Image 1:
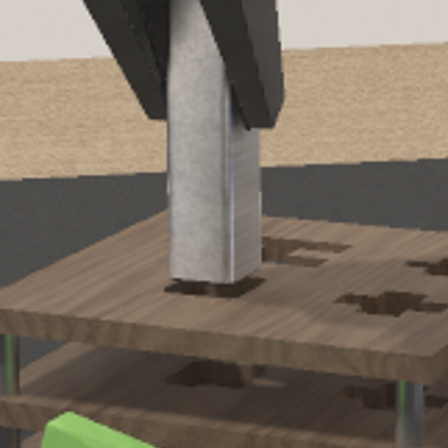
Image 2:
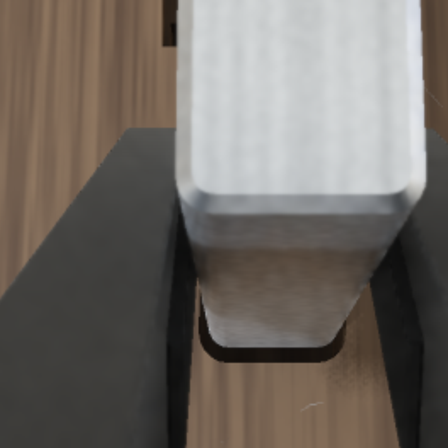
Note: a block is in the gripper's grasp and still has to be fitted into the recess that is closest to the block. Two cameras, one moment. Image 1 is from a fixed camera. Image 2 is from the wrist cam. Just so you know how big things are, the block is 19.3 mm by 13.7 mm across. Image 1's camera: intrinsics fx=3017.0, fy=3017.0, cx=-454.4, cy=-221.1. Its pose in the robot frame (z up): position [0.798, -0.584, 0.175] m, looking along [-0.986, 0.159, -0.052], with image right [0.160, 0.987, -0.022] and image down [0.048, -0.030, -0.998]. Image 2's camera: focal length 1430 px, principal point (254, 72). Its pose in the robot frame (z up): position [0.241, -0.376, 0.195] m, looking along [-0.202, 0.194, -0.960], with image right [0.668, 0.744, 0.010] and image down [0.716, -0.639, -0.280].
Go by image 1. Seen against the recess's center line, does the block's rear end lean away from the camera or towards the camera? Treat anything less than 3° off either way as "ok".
ok
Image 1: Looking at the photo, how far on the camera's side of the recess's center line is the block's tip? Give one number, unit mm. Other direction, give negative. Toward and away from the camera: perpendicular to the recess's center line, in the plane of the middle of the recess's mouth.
-0.3
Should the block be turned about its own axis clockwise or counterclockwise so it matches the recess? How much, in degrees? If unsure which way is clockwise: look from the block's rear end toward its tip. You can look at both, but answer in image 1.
0.0°
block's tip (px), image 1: (215, 275)
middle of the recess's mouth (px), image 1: (215, 285)
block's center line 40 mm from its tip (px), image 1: (212, 78)
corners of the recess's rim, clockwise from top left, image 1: (157, 291), (196, 270), (271, 278), (234, 299)
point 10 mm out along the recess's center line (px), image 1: (214, 235)
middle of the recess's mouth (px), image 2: (272, 262)
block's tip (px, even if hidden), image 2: (272, 257)
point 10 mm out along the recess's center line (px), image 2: (274, 247)
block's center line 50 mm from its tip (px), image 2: (285, 153)
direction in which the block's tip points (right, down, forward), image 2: [-0.01, 0.28, 0.96]
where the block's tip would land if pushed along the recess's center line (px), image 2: (272, 259)
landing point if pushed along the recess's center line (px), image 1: (215, 284)
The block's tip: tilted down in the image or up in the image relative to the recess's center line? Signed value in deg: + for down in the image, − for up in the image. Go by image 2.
-0.2
